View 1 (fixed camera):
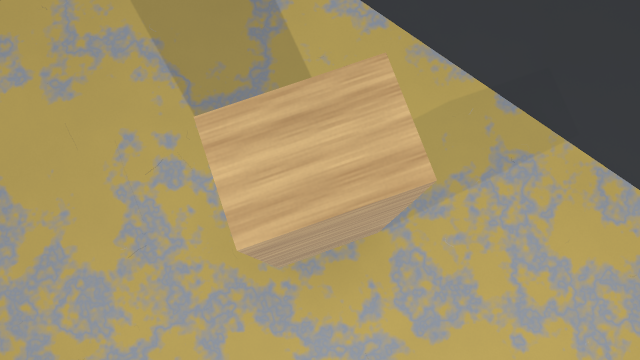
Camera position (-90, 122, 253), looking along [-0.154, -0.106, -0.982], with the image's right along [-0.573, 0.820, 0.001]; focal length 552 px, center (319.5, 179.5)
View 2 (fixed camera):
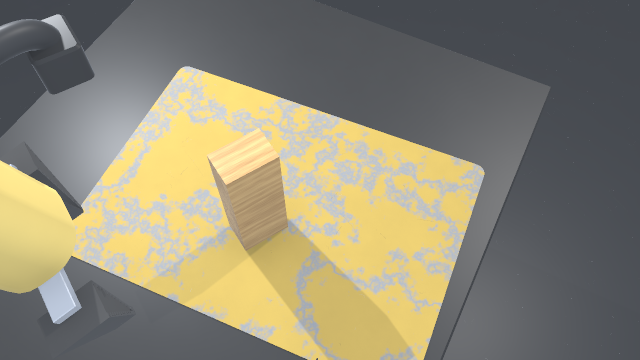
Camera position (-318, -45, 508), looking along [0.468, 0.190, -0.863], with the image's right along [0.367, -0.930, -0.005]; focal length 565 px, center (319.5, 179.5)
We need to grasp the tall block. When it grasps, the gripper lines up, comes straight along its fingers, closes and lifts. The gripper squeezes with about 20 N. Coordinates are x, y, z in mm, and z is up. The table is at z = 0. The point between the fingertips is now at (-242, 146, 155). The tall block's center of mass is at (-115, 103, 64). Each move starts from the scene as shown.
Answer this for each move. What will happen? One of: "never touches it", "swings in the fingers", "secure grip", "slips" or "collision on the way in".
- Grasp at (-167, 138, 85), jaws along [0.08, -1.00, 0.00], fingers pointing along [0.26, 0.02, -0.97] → never touches it
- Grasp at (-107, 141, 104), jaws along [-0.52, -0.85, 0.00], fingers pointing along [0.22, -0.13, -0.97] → collision on the way in
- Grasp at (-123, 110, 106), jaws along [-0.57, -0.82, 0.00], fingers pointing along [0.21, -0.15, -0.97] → secure grip
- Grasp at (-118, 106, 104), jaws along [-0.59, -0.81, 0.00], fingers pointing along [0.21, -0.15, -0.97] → secure grip
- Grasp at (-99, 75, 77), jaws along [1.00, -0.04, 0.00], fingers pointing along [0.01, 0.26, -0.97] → slips
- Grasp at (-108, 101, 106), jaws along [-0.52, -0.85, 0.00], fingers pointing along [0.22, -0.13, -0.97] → secure grip
